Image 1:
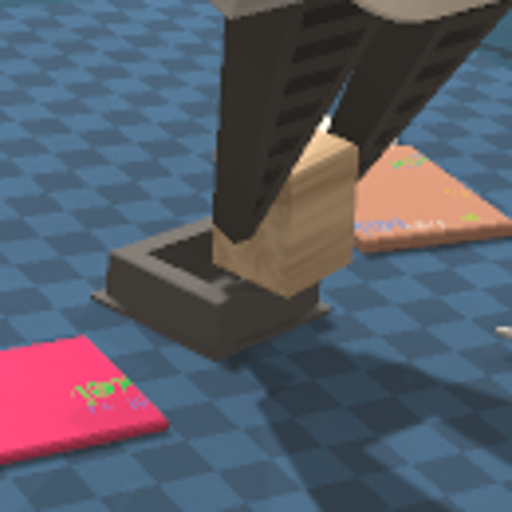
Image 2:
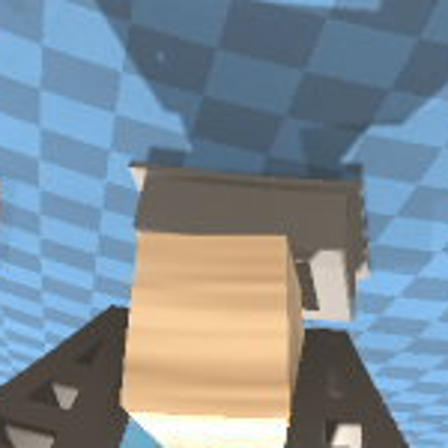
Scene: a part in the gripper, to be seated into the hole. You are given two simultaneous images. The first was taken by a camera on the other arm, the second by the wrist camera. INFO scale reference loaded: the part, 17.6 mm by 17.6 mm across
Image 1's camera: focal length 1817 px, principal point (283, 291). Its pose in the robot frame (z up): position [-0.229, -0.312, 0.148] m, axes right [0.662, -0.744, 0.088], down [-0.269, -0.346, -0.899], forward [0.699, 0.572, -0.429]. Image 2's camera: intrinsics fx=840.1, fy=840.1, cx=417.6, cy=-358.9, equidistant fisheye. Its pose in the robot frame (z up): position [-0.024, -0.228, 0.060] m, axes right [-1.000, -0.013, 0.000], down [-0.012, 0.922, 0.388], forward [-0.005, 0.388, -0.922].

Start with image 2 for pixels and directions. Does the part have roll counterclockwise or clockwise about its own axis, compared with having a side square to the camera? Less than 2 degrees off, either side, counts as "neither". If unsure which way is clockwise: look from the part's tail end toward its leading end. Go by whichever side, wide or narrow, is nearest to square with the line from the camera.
Counterclockwise
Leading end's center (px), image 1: (283, 265)
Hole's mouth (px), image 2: (249, 283)
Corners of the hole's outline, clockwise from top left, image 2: (172, 249), (309, 263), (319, 310), (197, 299)
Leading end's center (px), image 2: (224, 262)
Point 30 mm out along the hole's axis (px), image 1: (228, 102)
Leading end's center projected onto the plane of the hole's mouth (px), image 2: (228, 237)
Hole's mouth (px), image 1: (215, 256)
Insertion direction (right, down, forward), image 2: [0.00, -0.39, 0.92]
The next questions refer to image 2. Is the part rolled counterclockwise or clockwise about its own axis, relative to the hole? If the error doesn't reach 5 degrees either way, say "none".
none
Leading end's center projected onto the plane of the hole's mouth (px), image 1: (281, 284)
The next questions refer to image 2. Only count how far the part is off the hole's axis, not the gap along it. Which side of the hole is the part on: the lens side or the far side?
the lens side
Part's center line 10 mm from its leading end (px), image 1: (284, 215)
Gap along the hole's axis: 3.9 mm
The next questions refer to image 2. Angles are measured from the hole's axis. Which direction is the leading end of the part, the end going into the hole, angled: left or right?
left
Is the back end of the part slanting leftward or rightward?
It slants rightward.
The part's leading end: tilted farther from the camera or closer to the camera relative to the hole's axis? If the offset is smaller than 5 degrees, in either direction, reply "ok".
ok
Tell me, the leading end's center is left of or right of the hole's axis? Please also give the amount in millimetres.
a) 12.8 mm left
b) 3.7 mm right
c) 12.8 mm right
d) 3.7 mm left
d
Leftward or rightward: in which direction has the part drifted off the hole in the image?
Leftward
